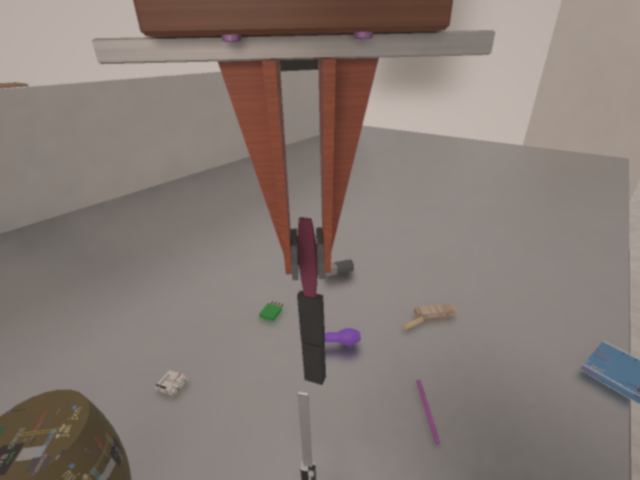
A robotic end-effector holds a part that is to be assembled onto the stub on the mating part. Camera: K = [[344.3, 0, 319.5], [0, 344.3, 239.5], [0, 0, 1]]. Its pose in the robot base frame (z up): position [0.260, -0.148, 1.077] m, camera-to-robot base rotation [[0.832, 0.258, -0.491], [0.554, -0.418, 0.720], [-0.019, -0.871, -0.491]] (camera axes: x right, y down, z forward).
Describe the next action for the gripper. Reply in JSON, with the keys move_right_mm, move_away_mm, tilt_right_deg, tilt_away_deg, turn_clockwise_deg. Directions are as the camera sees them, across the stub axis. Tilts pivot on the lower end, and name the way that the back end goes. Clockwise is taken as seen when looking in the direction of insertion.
{"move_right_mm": -6.4, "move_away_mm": 1.3, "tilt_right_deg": 1, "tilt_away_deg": -2, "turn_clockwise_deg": -11}

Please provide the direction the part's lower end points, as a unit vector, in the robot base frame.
[0.03, -0.01, -1.00]

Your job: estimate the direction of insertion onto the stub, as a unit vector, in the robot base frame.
[0.00, 0.00, -1.00]

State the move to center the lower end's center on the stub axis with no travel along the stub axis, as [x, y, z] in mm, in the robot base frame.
[-5.9, -2.9, 0.0]

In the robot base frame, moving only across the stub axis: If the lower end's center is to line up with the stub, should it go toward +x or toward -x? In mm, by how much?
5.9 mm -x

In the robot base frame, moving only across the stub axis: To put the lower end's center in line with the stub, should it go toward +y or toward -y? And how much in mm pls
2.9 mm -y

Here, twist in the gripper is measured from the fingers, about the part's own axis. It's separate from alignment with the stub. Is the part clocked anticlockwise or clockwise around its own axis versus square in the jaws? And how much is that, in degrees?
24 deg clockwise

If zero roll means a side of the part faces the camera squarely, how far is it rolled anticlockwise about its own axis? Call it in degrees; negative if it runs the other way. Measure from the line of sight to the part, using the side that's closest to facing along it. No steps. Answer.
-24

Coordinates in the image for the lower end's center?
[315, 378]

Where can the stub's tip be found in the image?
[303, 392]

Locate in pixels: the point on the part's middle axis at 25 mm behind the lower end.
[312, 339]

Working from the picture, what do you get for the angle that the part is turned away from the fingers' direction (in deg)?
2

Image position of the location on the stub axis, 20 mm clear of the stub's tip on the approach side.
[301, 364]

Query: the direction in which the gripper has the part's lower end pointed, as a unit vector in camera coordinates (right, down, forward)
[0.04, 0.88, 0.47]

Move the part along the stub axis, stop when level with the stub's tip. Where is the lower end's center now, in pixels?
[315, 393]

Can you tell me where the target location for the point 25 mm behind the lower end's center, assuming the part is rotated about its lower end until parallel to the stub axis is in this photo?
[313, 341]
